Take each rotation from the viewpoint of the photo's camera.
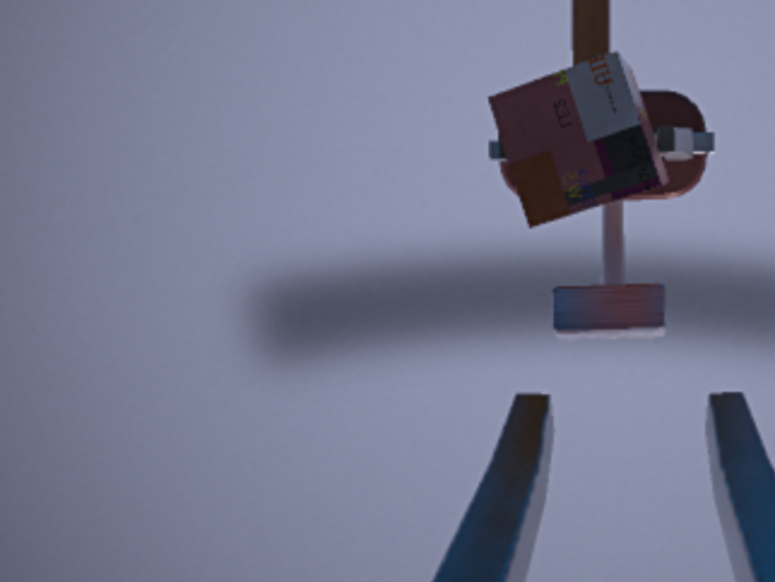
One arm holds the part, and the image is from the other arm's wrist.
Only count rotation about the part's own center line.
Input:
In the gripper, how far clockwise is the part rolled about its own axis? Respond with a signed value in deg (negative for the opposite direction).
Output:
-16.2
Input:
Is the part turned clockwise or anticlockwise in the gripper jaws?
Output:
anticlockwise
